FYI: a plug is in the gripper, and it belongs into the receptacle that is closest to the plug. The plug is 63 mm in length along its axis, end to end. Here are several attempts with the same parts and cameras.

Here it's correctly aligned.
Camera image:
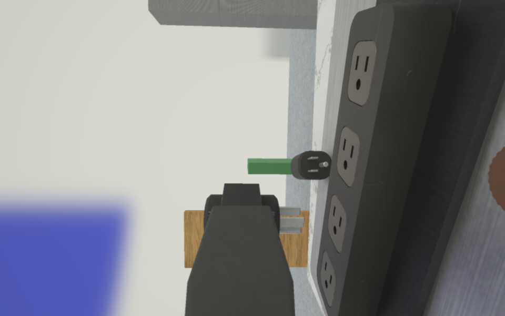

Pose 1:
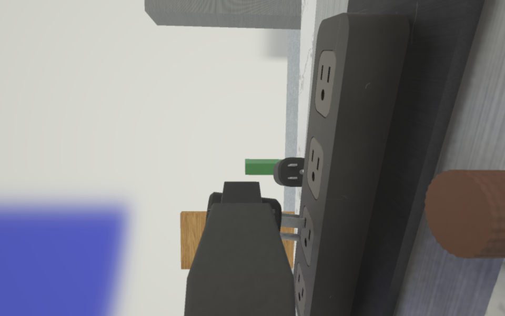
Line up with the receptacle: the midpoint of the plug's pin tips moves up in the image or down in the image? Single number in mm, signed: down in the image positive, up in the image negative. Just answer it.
4.0
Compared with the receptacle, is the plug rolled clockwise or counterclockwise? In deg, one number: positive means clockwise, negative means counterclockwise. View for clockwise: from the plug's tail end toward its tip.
-22
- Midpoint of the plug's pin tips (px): (300, 229)
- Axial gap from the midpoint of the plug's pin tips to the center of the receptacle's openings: 2.9 mm
